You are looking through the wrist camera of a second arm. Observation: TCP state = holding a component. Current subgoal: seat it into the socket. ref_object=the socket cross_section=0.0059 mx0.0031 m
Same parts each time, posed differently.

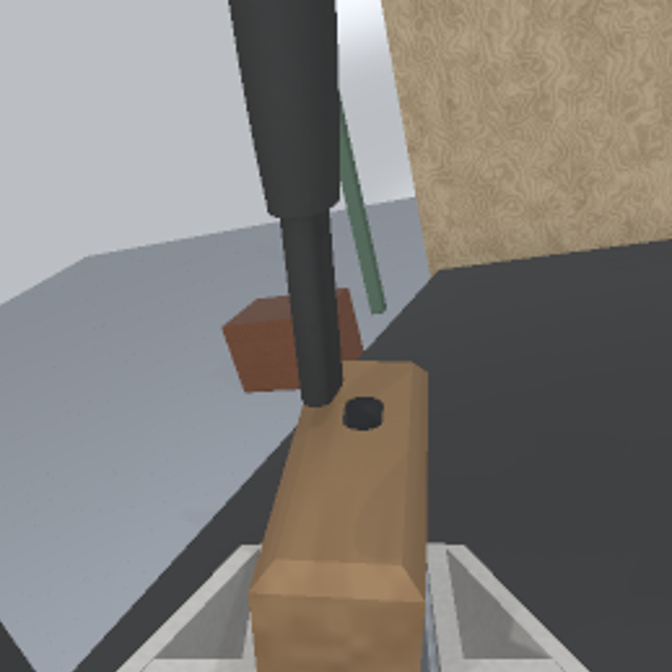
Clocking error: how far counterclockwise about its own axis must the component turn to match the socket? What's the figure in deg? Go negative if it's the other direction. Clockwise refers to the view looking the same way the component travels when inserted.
11
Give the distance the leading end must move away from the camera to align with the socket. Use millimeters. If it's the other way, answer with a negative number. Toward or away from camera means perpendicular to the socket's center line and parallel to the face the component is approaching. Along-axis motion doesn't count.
1
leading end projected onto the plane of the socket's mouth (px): [323, 415]

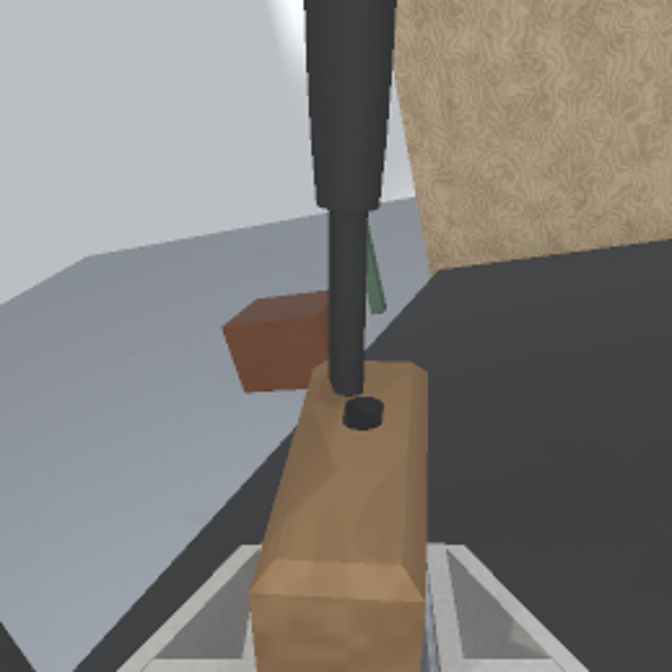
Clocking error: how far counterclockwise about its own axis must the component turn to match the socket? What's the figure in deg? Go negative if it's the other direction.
-14
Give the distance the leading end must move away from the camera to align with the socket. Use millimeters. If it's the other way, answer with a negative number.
-3
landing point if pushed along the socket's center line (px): [345, 395]

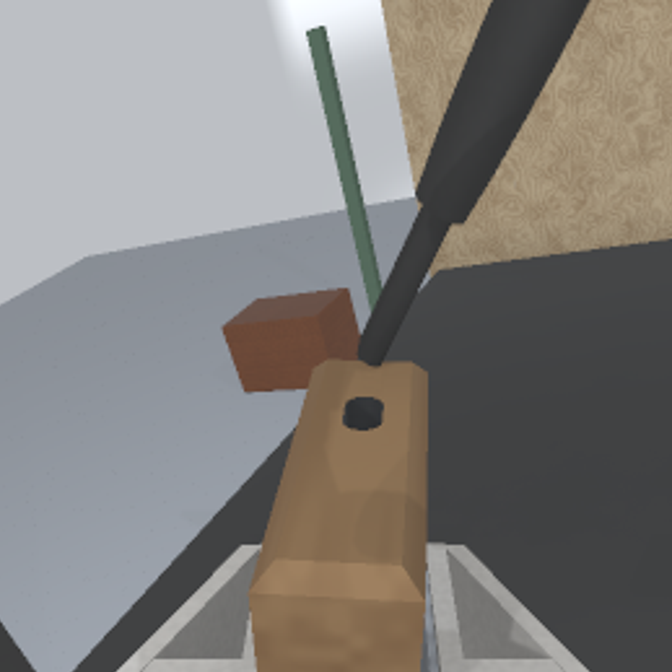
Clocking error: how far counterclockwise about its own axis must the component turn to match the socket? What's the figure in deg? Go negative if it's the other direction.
-1
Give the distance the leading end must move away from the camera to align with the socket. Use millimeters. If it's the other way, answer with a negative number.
-10
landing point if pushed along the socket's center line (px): [369, 360]

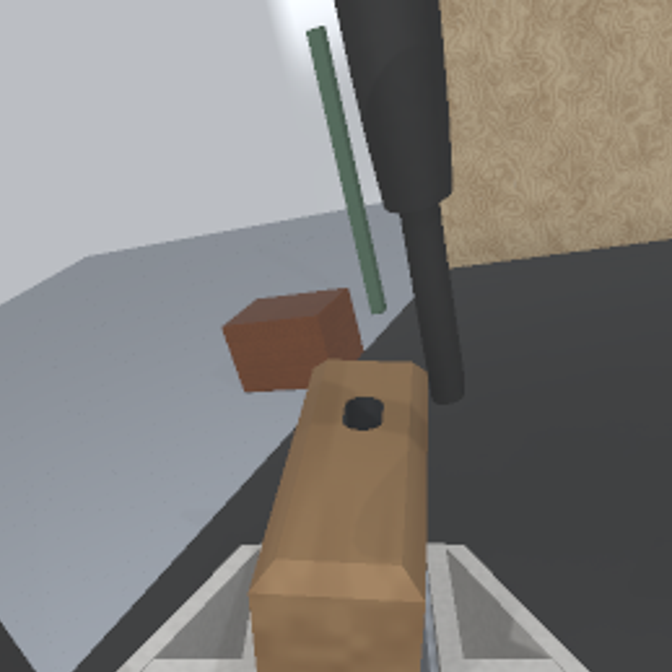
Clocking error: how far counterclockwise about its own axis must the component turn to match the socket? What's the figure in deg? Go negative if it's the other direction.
2
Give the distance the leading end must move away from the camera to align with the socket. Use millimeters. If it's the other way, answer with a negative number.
2
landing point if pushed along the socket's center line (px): [445, 427]

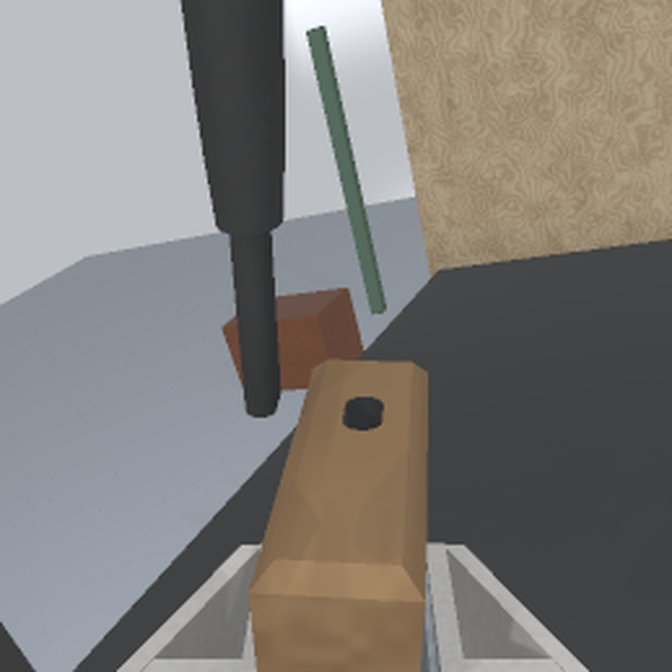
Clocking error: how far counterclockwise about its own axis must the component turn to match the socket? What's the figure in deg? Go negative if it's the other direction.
-1
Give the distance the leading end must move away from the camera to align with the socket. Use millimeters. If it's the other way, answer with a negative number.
-1
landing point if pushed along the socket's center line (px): [264, 411]

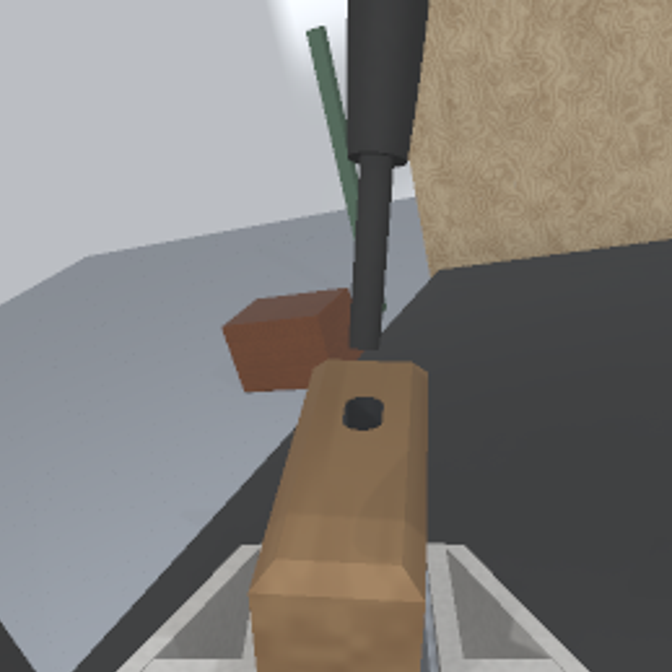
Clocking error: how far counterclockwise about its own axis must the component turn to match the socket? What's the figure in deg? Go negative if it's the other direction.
0
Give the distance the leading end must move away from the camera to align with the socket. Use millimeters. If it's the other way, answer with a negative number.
-4
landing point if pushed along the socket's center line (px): [363, 390]

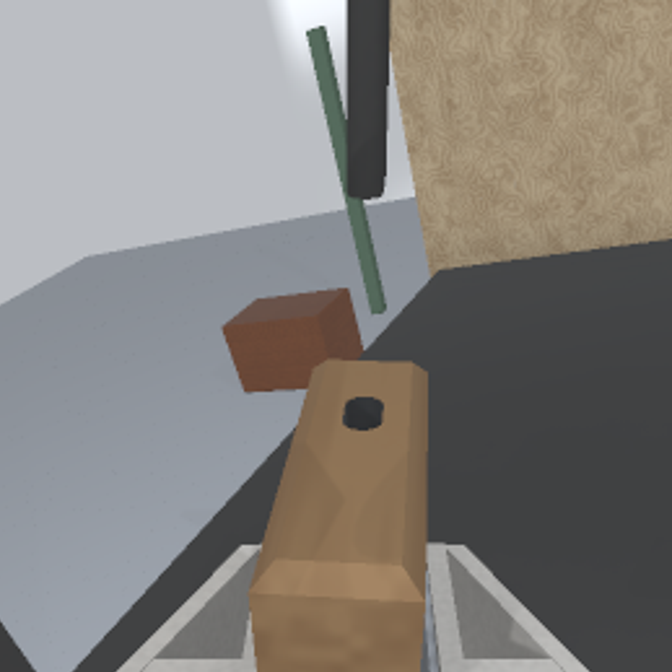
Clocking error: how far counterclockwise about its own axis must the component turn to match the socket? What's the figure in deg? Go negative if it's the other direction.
0
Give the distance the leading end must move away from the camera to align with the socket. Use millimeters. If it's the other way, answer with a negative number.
0
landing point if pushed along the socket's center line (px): [363, 412]

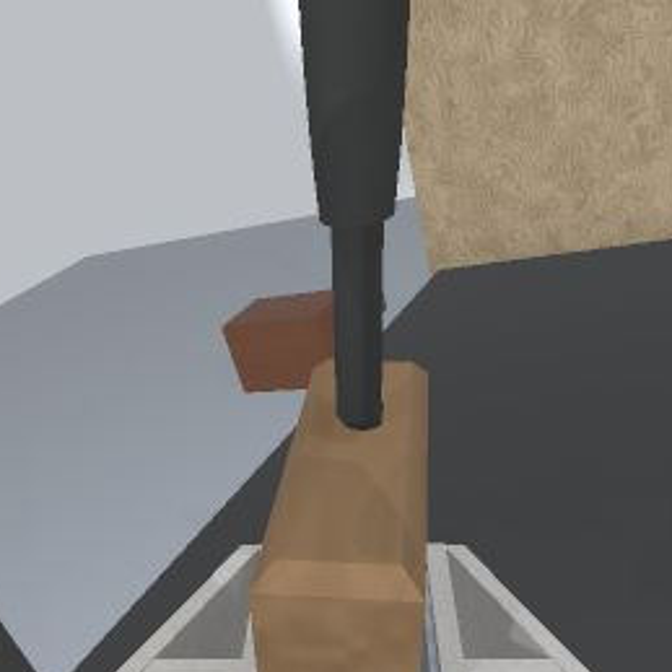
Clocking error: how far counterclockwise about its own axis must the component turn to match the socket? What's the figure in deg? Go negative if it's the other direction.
16
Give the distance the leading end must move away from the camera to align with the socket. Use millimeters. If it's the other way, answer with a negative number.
3
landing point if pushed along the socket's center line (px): [359, 430]
